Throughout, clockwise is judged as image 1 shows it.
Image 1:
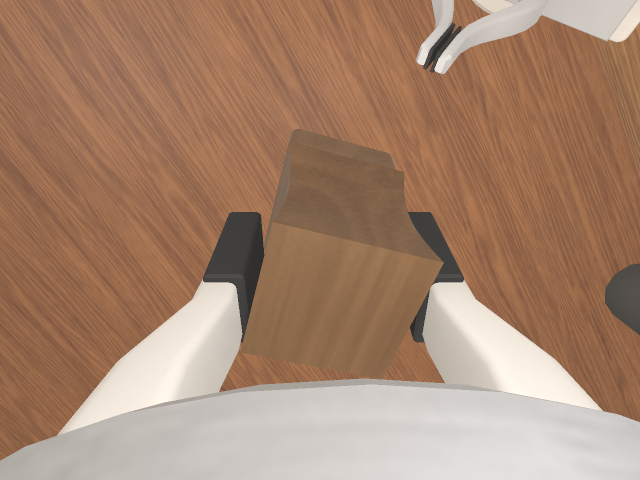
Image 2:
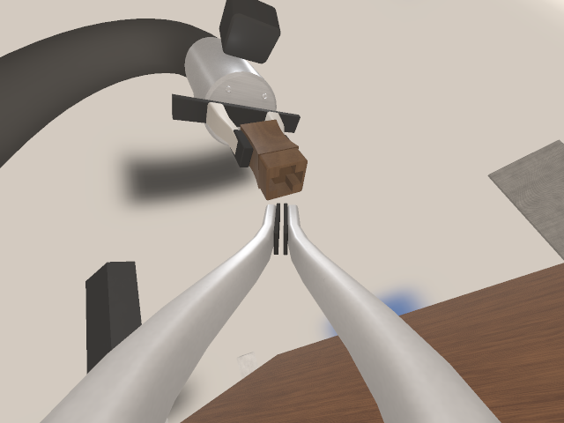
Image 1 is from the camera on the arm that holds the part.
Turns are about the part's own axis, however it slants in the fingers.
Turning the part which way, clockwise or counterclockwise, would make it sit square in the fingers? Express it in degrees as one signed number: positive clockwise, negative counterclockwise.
-15

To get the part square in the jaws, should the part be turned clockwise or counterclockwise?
counterclockwise
